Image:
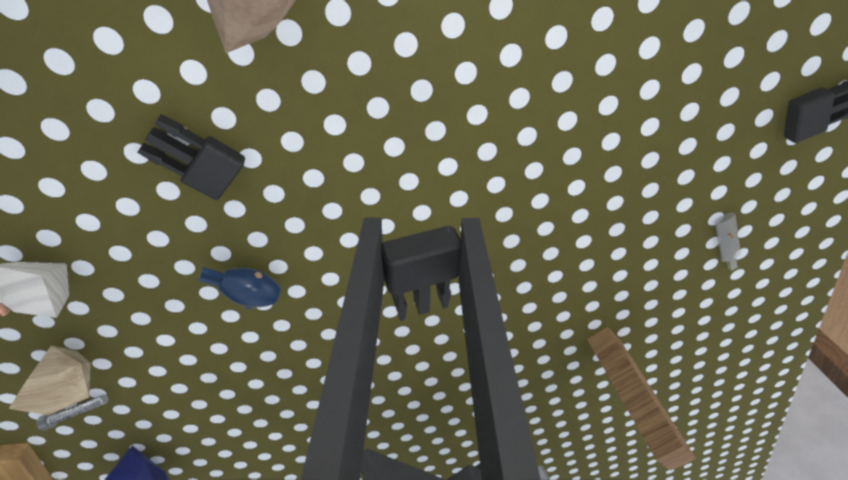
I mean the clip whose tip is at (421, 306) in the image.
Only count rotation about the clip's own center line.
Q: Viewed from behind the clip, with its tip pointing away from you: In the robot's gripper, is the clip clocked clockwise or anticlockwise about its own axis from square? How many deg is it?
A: 19° anticlockwise
